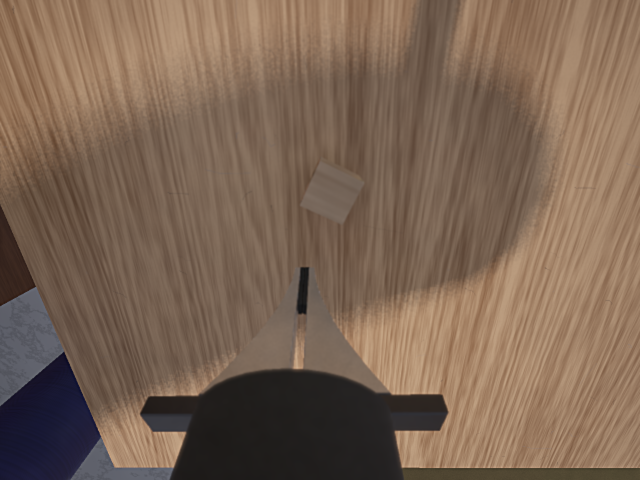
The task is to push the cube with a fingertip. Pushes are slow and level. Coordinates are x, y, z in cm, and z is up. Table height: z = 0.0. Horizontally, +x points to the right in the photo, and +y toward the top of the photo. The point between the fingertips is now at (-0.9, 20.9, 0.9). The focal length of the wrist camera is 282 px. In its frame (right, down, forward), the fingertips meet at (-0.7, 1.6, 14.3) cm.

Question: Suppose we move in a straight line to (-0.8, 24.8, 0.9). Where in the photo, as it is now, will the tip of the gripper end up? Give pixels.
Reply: (306, 196)

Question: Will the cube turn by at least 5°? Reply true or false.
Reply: true
